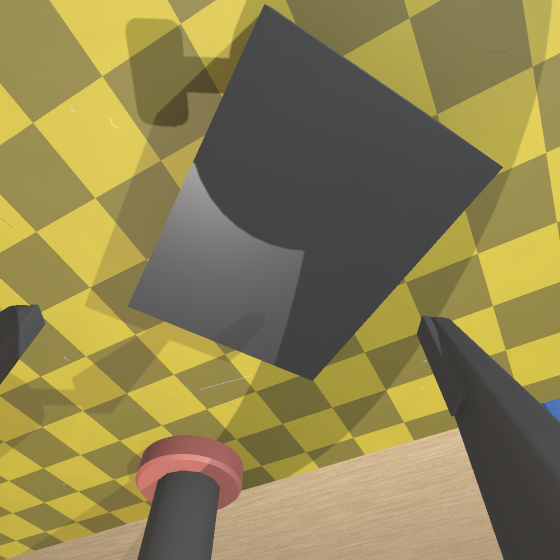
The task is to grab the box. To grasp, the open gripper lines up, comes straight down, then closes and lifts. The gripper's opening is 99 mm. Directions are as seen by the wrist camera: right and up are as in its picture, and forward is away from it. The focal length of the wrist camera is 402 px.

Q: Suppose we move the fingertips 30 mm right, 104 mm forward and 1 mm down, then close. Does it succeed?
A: No

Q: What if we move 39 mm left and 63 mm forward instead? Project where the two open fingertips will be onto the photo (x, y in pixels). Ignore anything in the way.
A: [38, 301] and [275, 307]

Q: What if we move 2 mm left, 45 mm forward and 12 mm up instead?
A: [107, 272] and [371, 280]

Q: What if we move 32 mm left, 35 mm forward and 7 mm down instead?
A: [9, 325] and [293, 333]
